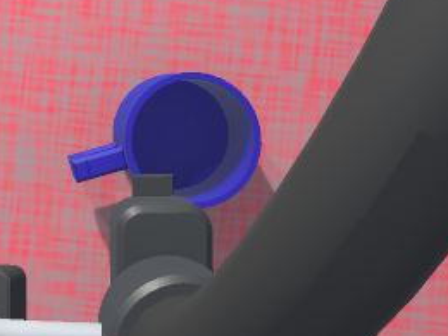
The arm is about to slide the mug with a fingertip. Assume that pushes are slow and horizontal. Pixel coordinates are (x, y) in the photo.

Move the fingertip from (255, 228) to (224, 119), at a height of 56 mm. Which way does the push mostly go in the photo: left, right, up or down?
up

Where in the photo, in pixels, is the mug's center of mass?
(170, 139)

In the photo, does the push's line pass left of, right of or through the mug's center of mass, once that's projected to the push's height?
Right of it

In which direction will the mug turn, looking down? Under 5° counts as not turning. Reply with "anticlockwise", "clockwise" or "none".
anticlockwise
